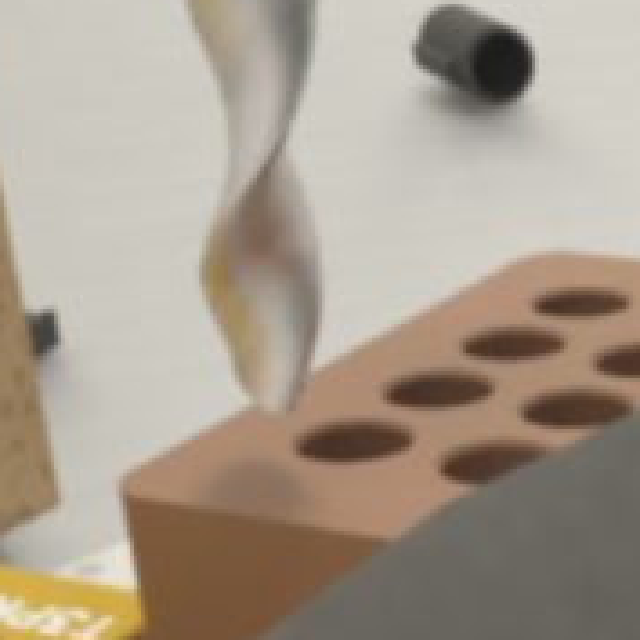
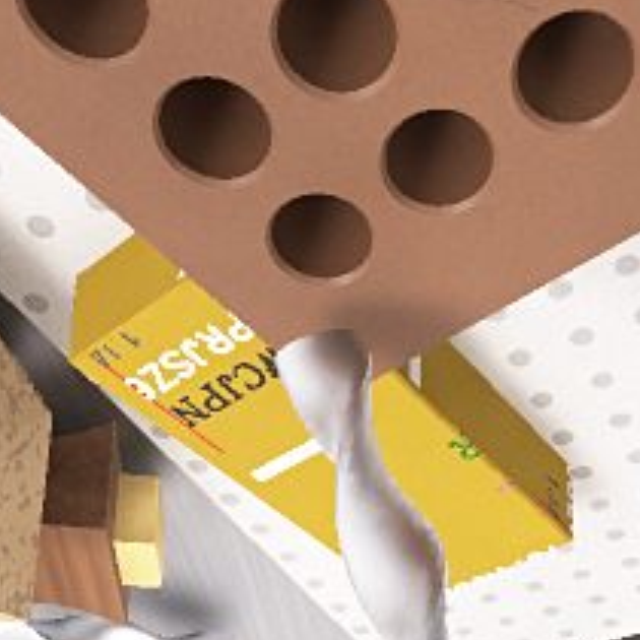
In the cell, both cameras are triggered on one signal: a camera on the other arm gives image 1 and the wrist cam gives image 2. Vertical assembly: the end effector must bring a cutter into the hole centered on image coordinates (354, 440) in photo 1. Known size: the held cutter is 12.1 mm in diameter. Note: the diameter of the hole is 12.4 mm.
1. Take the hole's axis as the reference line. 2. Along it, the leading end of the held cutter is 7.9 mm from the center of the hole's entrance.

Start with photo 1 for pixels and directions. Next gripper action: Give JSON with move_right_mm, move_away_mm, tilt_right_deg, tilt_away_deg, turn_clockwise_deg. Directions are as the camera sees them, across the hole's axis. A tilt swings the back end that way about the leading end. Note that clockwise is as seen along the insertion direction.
{"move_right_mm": 8.3, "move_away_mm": 1.9, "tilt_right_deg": -5, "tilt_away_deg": 17, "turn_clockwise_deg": 0}
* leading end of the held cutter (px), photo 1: [265, 380]
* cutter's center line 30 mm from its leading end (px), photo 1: [255, 111]
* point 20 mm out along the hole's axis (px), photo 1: [332, 253]
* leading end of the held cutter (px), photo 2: [320, 348]
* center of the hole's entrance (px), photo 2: [321, 242]
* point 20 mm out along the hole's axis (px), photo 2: [317, 380]
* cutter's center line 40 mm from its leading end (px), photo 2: [415, 617]
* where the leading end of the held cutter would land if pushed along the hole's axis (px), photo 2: [321, 297]
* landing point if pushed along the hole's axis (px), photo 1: [275, 453]
